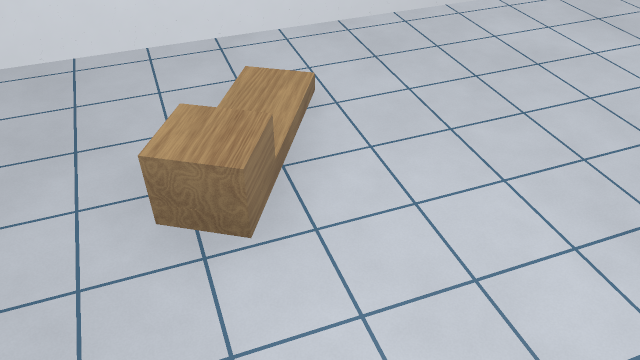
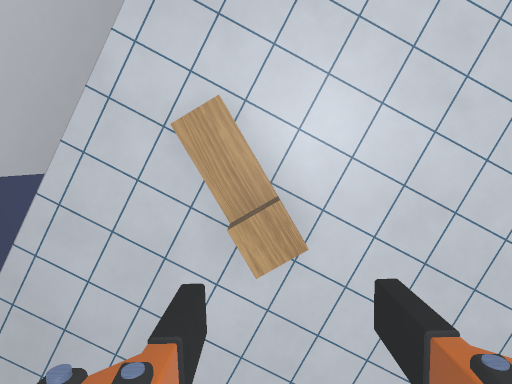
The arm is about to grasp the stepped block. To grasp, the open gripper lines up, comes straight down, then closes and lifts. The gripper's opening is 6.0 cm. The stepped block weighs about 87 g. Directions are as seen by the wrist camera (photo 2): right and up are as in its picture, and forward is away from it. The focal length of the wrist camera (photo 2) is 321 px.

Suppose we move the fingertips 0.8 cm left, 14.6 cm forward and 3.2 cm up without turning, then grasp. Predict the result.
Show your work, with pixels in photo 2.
Open fingertips: [223, 203] and [297, 201]
Their height above the table: 2.4 cm
Way in: clear.
The fingers overlap it by 1.6 cm from their tips.
They meet a corner or a slope.
That's too steep for friction to hold.
Answer: It slips out as the fingers close.

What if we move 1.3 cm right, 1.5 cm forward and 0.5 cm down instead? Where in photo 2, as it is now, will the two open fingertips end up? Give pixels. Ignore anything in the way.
[243, 308] and [391, 304]

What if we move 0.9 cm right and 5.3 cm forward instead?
[239, 272] and [354, 269]

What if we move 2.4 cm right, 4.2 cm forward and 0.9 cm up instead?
[268, 259] and [390, 256]

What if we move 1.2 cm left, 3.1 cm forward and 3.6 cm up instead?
[190, 205] and [322, 201]

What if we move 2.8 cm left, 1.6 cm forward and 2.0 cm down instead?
[142, 344] and [289, 341]

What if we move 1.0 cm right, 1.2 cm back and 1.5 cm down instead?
[230, 369] and [417, 365]

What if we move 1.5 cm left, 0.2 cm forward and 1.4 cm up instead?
[164, 268] and [329, 263]
